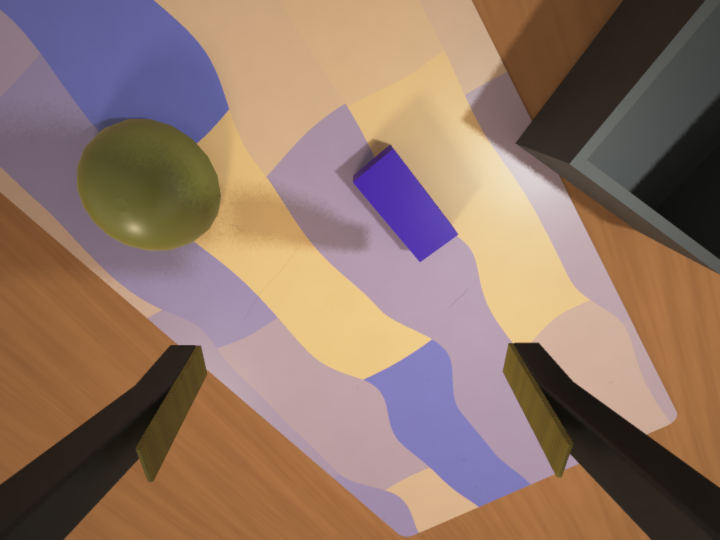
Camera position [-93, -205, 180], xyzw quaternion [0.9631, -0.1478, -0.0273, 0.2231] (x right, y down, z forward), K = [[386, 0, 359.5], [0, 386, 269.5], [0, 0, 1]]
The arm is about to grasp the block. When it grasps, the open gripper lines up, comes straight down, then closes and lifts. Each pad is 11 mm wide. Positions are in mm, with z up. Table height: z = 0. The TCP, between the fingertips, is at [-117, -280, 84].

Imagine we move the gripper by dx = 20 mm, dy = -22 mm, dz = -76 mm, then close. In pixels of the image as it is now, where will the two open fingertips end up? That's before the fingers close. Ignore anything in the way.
[313, 284] and [497, 283]

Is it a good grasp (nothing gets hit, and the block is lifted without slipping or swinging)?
No.

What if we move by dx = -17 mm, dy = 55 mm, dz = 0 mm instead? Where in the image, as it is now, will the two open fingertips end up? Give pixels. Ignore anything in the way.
[46, 214] and [411, 213]

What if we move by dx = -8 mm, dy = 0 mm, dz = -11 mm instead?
[193, 345] and [470, 343]

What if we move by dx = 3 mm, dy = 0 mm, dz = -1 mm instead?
[214, 354] and [512, 352]

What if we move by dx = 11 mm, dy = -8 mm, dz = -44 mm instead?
[273, 299] and [496, 297]

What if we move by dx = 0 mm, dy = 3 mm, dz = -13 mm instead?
[213, 326] and [489, 324]

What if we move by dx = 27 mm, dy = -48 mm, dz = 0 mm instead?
[337, 443] and [599, 440]

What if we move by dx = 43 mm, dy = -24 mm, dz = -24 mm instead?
[359, 339] and [604, 338]
